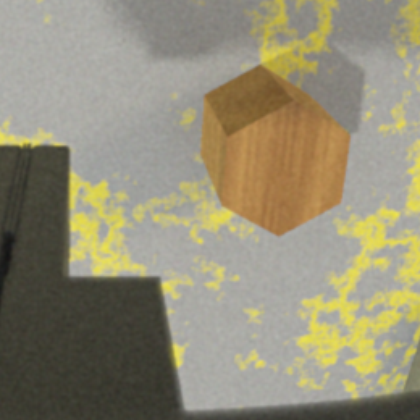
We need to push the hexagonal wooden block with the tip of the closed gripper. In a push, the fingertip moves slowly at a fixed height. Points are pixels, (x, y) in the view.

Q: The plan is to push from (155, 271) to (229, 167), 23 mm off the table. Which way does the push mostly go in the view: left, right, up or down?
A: up

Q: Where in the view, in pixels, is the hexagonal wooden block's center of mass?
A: (270, 146)

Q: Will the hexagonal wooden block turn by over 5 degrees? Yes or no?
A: Yes
